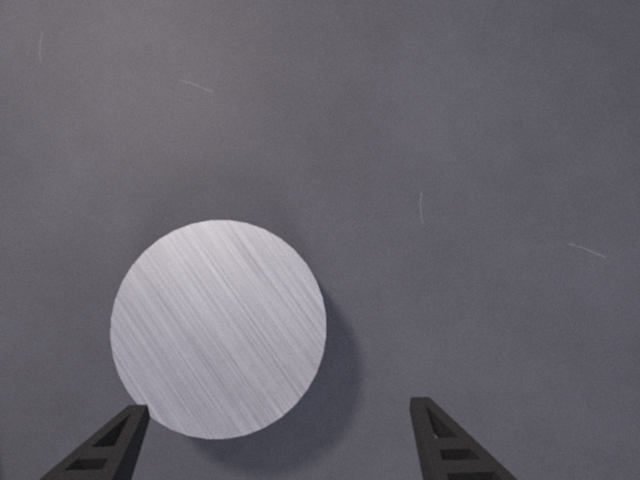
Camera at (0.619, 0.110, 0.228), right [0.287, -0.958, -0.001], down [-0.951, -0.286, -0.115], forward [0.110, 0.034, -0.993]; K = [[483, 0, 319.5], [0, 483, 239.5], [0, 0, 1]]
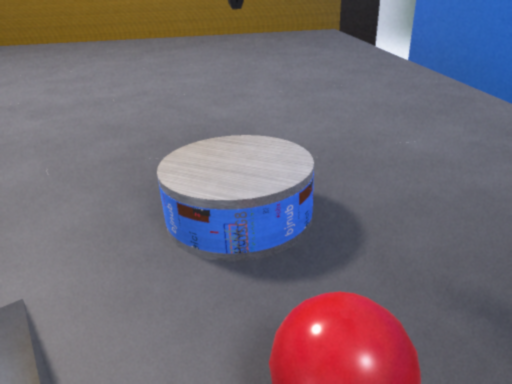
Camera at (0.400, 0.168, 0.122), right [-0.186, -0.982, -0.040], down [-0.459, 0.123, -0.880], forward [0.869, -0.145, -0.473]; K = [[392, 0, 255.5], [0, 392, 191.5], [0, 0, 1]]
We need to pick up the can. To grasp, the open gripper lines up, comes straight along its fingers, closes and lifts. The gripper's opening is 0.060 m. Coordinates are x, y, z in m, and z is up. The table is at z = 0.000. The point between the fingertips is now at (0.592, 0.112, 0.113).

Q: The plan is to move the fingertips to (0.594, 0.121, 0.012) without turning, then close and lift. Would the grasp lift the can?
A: No
